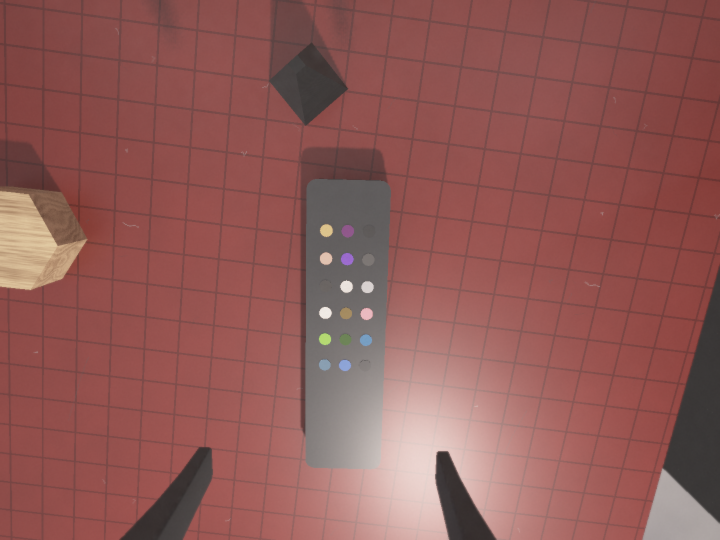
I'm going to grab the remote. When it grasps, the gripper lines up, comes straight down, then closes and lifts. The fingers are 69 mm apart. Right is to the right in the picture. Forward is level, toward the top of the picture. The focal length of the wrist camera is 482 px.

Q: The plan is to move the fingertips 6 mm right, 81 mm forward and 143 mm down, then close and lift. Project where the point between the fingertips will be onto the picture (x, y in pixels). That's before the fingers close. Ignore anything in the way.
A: [352, 185]

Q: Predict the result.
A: It's held firmly, and lifts cleanly.
